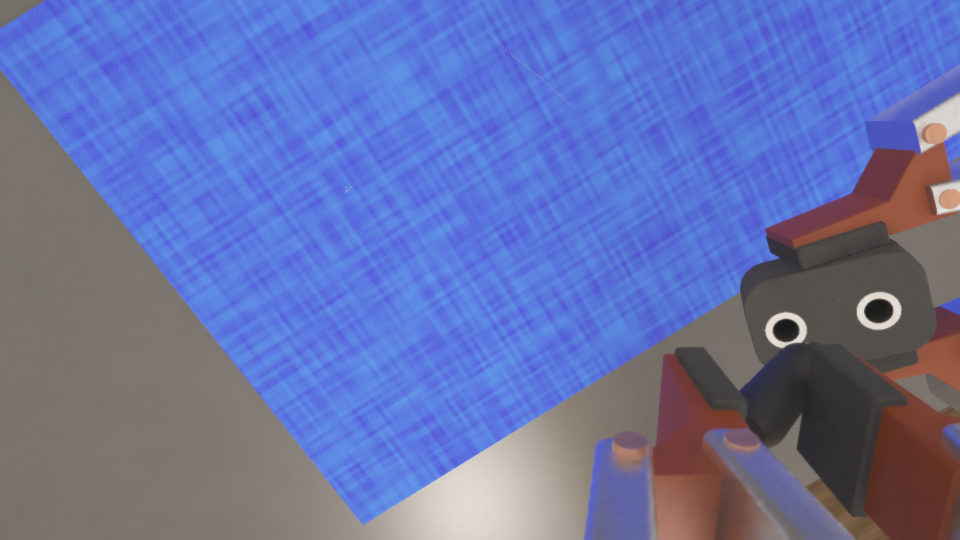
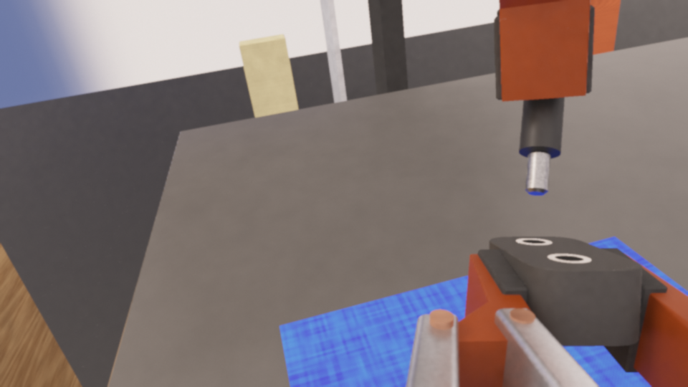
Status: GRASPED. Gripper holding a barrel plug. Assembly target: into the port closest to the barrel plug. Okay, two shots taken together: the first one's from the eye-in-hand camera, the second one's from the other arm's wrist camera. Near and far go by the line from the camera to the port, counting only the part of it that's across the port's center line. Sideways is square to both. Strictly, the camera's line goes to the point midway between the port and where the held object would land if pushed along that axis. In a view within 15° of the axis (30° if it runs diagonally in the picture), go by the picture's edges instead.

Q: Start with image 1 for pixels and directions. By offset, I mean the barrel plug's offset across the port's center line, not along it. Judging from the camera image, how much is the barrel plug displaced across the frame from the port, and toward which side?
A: 3.7 mm toward the right
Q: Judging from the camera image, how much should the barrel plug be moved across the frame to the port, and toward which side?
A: 3.7 mm toward the left
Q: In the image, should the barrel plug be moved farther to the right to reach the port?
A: No
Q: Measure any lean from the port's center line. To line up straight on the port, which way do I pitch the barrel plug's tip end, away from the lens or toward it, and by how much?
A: Toward the lens, 12.1°
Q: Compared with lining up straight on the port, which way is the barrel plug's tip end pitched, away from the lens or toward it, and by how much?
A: Away from the lens, 12.1°
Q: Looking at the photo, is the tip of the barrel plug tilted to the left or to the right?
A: To the right.
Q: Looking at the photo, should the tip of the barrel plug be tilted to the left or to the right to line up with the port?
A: To the left.
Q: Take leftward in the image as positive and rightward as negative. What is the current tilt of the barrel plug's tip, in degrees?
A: -16.8°
